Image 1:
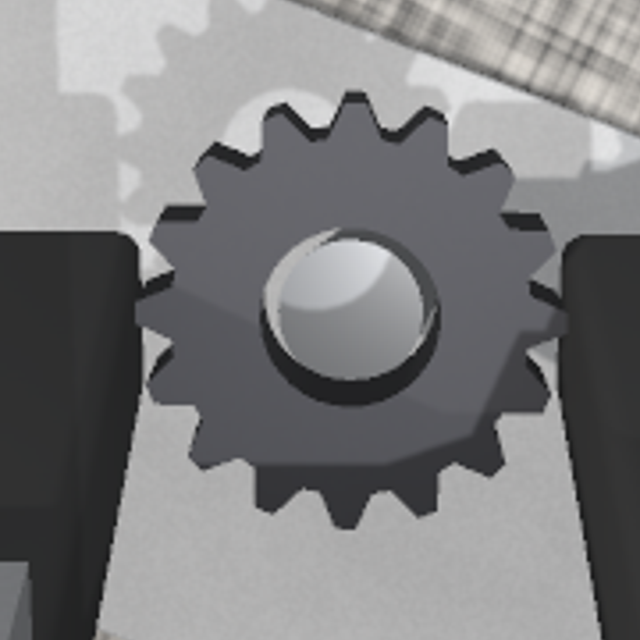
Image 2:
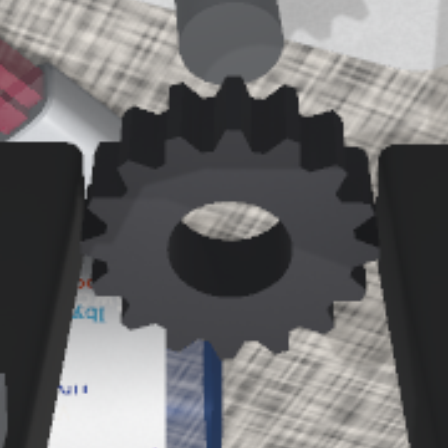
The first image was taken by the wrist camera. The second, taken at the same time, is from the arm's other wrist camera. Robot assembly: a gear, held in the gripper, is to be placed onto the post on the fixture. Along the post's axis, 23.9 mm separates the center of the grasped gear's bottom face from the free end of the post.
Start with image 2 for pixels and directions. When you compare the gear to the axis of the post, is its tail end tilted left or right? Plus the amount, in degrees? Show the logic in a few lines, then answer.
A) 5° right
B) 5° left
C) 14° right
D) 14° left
Leading end at [230, 193]
10 mm back along its center line: [230, 248]
If it were straight, that would be at [237, 253]
The difference has a component of 6.6 px left
At about 8.74 px/mm, that's 6.6 / 8.74 = 0.8 mm
Its tail end leans asin(0.8 / 10) = 5° that way, so its leading end points right
Final answer: B
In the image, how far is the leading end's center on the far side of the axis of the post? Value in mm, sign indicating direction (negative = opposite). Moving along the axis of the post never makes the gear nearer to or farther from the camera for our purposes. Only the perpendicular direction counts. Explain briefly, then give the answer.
Leading end at [230, 193], post at [231, 45]
Gap along the axis ≈ 23.9 mm
Pushed straight on, it lands at [215, 69]
Its miss has a component of 22.2 px away from the camera
Scale that way ≈ 6.05 px/mm
Offset = 22.2 / 6.05 = 3.7 mm
Final answer: 3.7
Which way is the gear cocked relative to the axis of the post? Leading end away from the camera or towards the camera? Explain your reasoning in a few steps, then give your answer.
If it were straight, the gear would be seen about 43° from end-on
It's seen about 38° from end-on
Its tail end leans 43 - 38 = 5° towards the camera, so its leading end points away from the camera
Final answer: Away
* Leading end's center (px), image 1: [350, 295]
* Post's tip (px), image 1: [350, 312]
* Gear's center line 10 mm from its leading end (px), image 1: [350, 317]
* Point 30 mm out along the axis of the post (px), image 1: [318, 350]
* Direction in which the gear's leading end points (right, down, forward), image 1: [0.01, -0.12, 0.99]
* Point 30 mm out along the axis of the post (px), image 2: [252, 204]
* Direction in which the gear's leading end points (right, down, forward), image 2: [0.01, -0.57, 0.82]
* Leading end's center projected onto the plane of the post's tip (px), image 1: [372, 271]
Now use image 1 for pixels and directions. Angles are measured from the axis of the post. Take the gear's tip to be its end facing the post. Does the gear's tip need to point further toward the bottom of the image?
Yes
